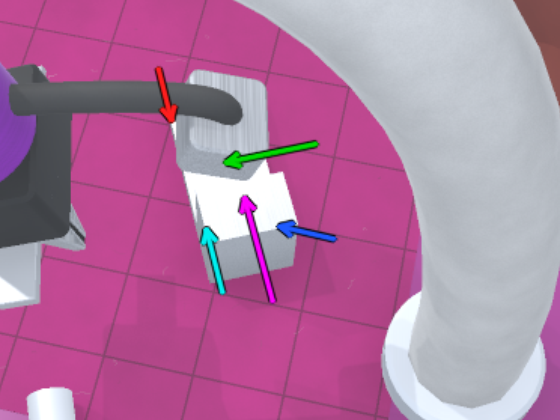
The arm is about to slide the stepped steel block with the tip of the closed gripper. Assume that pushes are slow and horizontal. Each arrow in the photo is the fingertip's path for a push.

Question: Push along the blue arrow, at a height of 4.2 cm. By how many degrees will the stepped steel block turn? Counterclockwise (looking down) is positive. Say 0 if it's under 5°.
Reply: -9

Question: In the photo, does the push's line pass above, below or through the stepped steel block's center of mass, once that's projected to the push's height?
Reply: Below it

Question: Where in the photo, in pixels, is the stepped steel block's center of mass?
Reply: [236, 203]

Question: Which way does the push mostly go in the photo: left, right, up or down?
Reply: left

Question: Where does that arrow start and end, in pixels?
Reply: From [333, 238] to [279, 226]
